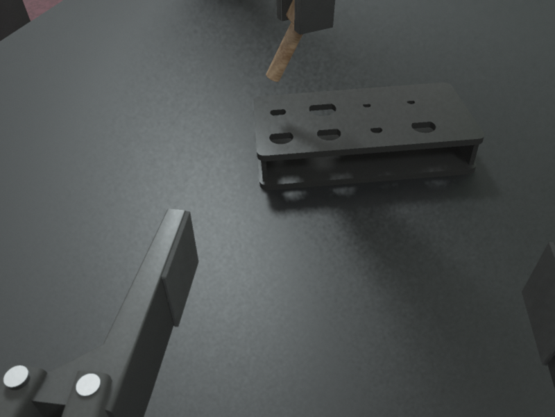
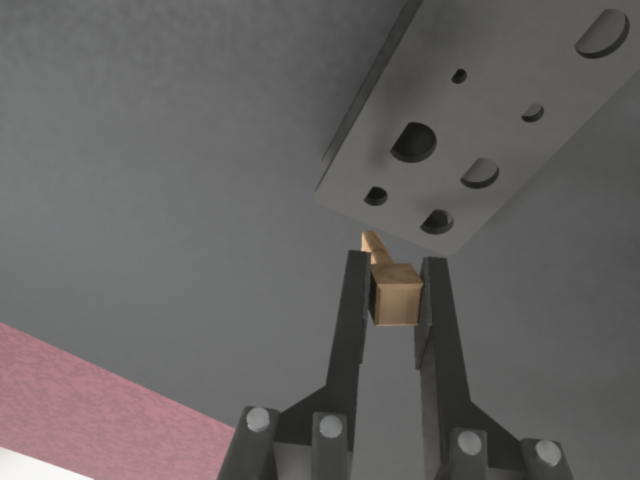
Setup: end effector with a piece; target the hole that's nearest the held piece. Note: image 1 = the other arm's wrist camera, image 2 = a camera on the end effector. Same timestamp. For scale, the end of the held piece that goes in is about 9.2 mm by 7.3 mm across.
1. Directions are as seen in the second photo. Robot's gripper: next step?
Tilt the piece's back end 11 deg left and 26 deg farther from the camera, pivoting on its tip. Roll it 23 deg clockwise, as seen from its back end. Shift the piece 1.0 mm right and 1.9 mm closer to the camera. Then slide it straight in.
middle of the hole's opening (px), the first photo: (278, 112)
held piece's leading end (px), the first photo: (272, 77)
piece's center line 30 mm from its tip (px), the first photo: (294, 34)
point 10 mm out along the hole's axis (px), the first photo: (277, 98)
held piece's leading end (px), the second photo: (368, 241)
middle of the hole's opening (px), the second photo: (375, 196)
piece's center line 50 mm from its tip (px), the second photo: (397, 302)
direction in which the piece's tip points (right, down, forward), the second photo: [-0.06, -0.34, 0.94]
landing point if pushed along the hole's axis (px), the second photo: (372, 199)
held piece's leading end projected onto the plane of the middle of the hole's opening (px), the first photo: (274, 112)
